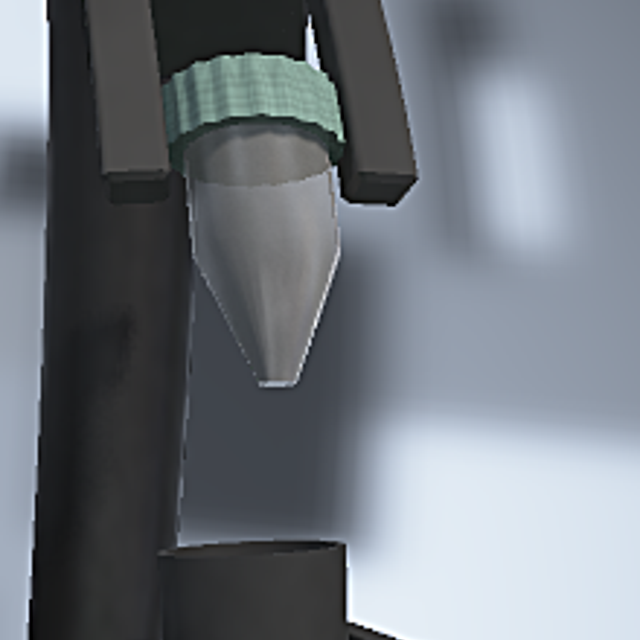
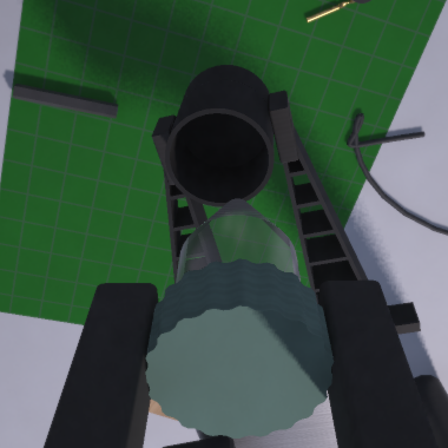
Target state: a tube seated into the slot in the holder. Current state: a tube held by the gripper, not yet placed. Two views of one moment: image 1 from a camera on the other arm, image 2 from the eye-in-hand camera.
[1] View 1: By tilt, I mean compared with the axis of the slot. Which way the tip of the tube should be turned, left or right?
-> It should be turned to the right.
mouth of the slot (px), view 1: (251, 547)
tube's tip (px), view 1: (276, 384)
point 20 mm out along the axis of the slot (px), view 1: (242, 431)
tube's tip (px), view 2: (237, 209)
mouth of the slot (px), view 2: (219, 160)
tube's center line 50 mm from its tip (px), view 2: (239, 354)
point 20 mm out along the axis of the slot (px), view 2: (213, 193)
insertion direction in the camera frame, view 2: [0.04, -0.53, 0.85]
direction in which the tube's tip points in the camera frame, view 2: [-0.01, -0.53, 0.85]
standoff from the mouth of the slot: 28 mm
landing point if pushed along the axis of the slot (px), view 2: (241, 161)
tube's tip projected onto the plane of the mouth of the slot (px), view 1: (289, 545)
